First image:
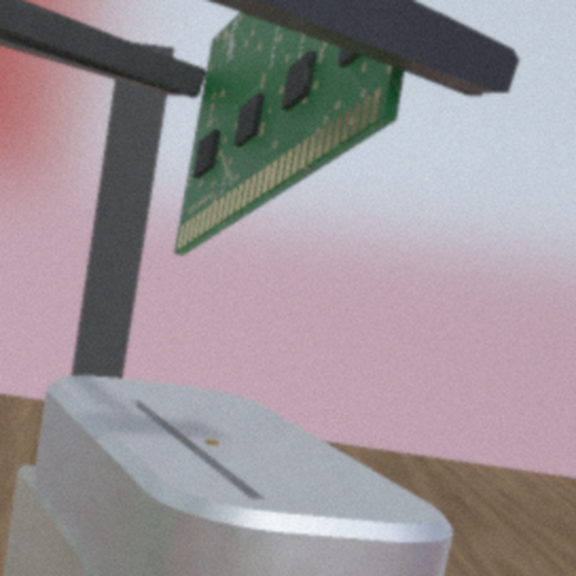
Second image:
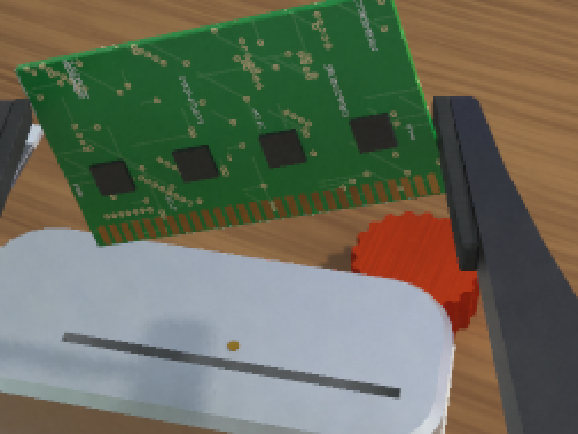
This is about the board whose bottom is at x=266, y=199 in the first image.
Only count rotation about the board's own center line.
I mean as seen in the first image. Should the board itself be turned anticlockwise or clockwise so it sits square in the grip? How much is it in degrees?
11 degrees clockwise
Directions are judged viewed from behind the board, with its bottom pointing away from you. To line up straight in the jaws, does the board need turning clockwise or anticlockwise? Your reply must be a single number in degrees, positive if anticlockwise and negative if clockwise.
11
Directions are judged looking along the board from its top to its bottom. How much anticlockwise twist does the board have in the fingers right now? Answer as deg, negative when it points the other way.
-11
